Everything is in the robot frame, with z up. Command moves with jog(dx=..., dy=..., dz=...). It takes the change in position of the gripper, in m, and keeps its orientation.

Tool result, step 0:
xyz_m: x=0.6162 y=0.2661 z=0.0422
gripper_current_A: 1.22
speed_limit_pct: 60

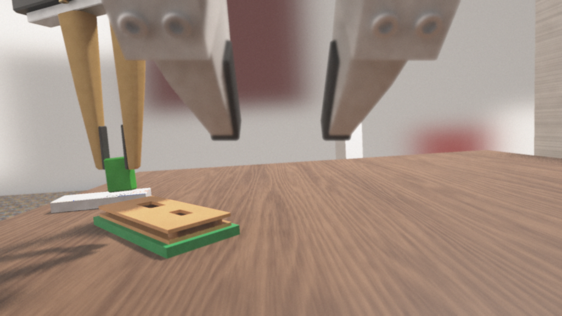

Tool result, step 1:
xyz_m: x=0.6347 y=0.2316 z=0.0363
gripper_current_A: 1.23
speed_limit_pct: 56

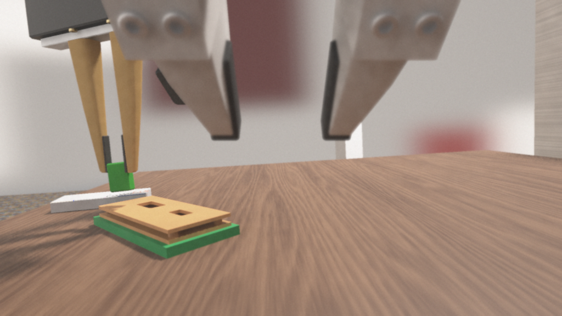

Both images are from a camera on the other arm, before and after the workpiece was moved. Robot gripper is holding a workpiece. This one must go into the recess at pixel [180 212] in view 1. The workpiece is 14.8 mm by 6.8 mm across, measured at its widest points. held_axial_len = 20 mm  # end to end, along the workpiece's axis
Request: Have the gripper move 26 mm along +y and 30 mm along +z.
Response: jog(dx=0.0000, dy=0.0260, dz=0.0300)
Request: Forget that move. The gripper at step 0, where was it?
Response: x=0.6162 y=0.2661 z=0.0422
